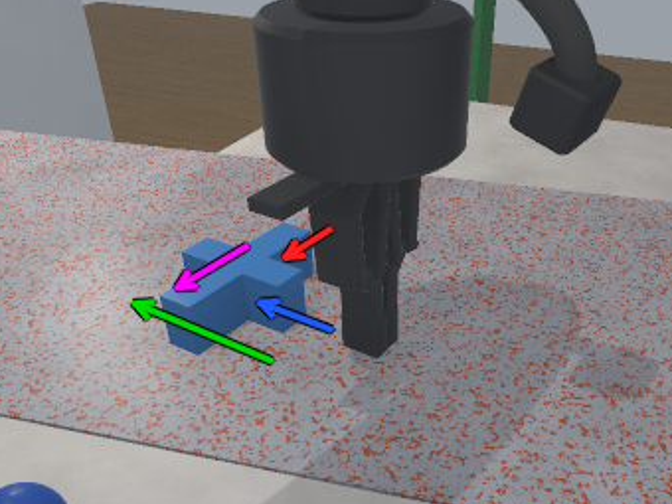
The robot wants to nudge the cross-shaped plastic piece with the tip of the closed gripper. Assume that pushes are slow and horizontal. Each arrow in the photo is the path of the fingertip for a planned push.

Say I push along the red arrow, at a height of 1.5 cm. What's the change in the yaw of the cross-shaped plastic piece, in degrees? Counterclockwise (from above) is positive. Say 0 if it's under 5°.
0
